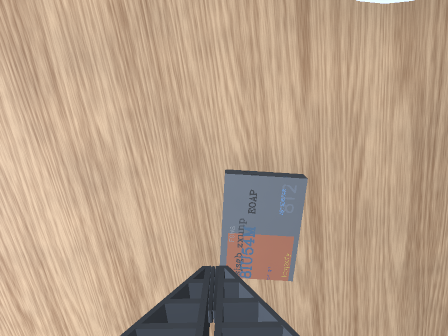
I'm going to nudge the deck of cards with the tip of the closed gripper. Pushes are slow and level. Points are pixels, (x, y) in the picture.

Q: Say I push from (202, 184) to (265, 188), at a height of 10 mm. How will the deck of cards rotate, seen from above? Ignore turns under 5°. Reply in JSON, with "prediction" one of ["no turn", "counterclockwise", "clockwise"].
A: {"prediction": "clockwise"}
